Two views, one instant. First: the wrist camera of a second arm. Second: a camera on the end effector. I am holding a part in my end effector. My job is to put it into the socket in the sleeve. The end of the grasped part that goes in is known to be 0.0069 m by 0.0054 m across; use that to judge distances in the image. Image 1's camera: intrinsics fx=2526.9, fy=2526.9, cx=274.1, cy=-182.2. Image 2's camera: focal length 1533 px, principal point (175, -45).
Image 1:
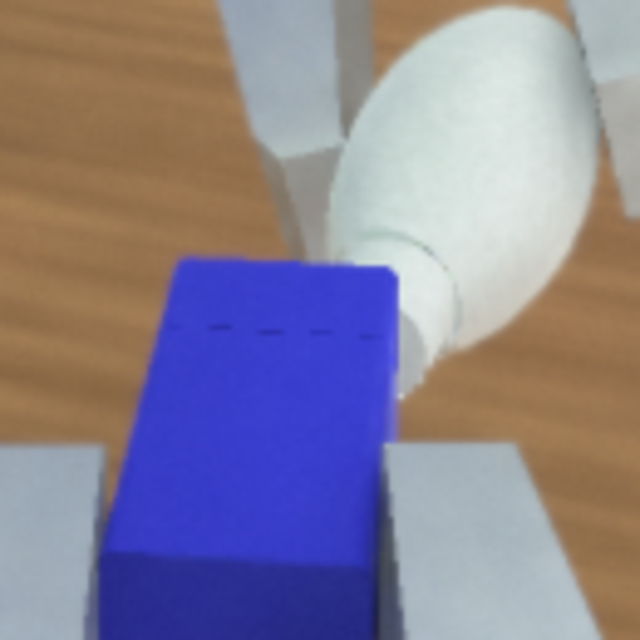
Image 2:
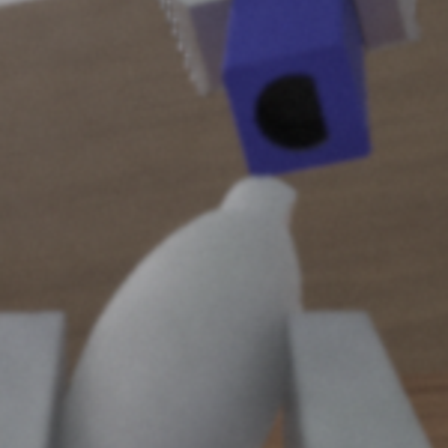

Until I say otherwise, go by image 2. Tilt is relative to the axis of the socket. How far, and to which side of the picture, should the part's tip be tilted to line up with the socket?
13.4° to the left
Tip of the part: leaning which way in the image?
Right
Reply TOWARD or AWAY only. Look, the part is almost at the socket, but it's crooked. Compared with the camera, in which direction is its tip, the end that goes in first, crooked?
TOWARD
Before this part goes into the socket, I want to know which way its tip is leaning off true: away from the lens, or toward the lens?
Toward the lens
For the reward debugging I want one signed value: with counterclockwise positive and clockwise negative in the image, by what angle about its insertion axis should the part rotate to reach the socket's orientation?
25.2°
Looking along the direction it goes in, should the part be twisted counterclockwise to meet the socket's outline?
Yes.
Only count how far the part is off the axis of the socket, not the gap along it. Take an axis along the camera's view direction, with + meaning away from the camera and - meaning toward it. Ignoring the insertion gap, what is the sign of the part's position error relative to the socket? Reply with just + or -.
+
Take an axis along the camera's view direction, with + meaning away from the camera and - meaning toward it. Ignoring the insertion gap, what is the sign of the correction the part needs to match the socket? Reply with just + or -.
-
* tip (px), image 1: (365, 346)
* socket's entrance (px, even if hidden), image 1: (286, 361)
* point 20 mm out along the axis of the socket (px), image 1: (317, 175)
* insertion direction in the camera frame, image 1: [-0.09, 0.32, -0.94]
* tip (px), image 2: (267, 212)
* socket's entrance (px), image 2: (296, 112)
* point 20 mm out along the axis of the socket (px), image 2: (294, 229)
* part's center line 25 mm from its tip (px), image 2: (169, 403)
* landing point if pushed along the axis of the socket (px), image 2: (270, 163)
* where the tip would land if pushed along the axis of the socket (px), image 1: (354, 438)
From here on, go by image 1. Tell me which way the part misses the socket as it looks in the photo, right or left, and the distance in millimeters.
Right, 3.8 millimeters
